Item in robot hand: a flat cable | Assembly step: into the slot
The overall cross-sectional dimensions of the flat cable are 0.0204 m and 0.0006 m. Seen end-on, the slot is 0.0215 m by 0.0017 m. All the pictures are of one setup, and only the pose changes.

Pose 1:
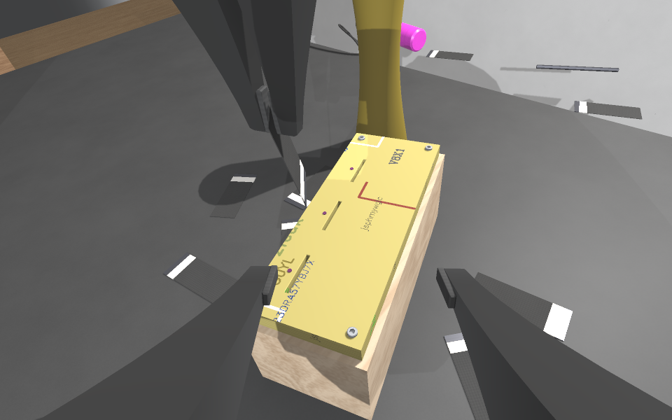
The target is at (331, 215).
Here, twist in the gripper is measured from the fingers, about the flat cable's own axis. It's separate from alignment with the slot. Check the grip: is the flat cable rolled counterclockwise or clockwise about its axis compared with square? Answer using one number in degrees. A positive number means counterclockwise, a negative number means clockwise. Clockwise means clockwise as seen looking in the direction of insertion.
25
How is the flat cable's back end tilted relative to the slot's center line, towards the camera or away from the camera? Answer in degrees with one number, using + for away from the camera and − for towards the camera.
-13
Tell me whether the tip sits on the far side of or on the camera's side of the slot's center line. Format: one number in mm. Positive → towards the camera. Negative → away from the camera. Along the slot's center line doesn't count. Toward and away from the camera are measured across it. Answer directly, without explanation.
-4.5
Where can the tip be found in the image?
(305, 188)
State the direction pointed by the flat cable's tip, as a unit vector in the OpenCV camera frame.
[0.20, 0.53, 0.83]

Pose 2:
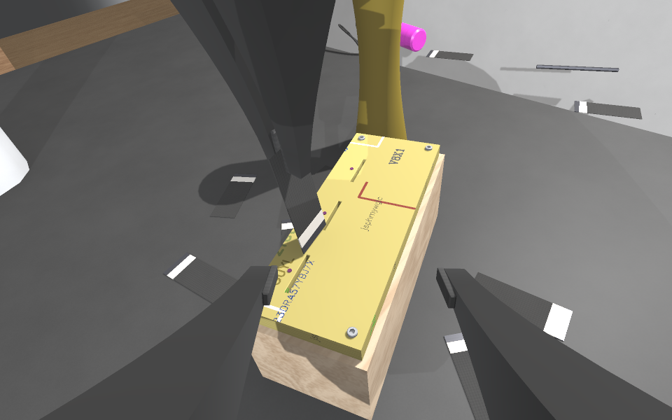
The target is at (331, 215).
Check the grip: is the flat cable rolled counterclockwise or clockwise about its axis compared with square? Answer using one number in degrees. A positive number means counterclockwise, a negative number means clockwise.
14
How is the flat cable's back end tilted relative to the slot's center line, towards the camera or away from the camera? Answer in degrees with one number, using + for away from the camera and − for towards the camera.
3
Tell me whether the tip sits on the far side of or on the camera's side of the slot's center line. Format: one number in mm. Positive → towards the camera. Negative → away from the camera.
15.5
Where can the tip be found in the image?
(315, 238)
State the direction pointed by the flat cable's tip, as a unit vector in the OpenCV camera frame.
[0.19, 0.74, 0.64]

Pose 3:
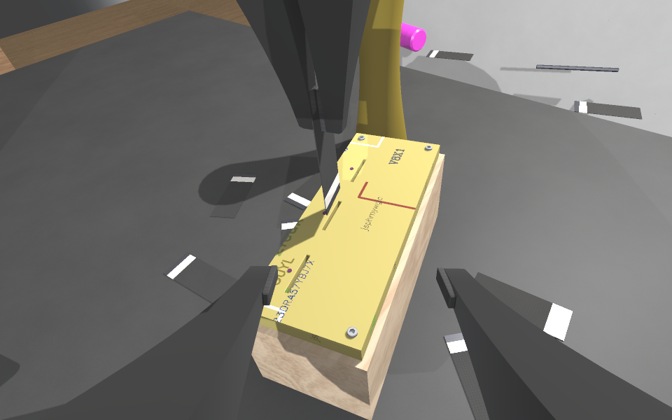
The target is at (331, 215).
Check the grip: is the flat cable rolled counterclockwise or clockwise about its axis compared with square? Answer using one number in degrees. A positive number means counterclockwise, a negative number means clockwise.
6
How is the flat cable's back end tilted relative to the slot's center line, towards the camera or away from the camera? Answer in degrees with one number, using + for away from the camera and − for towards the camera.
0
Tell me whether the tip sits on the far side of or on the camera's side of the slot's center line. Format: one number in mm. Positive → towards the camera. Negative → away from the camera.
-0.1
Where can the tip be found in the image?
(333, 201)
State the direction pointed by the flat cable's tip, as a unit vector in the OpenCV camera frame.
[0.09, 0.73, 0.68]

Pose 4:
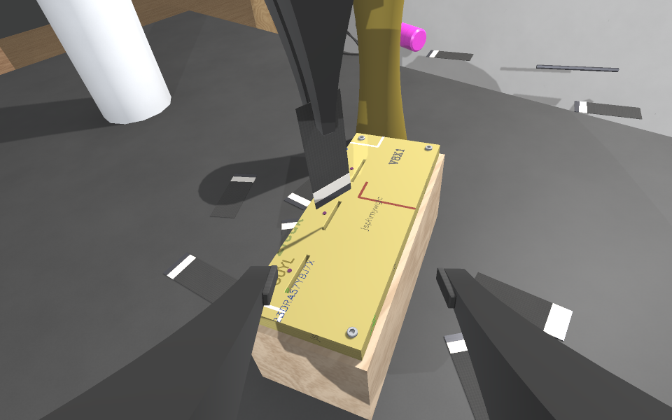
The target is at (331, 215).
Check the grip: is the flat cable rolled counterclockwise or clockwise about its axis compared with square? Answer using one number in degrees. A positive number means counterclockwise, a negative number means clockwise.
13
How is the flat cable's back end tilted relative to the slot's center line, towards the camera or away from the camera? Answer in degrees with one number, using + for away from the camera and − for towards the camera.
-2
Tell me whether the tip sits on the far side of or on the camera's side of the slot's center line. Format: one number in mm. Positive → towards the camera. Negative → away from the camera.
5.2
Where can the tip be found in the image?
(333, 198)
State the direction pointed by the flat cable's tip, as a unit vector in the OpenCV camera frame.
[0.11, 0.70, 0.71]
